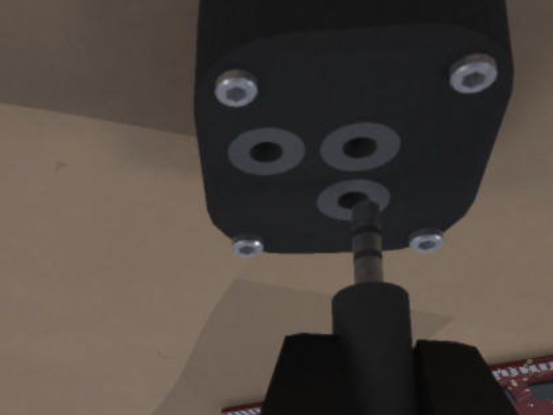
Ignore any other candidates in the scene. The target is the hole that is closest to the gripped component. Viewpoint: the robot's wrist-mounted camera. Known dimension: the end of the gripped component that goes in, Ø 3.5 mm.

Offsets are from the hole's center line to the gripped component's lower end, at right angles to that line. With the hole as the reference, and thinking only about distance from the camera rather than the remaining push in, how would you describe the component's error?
Closer to the camera than the target
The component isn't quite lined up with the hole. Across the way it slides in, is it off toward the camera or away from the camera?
toward
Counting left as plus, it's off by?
-1.5 mm
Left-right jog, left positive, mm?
1.5 mm
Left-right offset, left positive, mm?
-1.5 mm
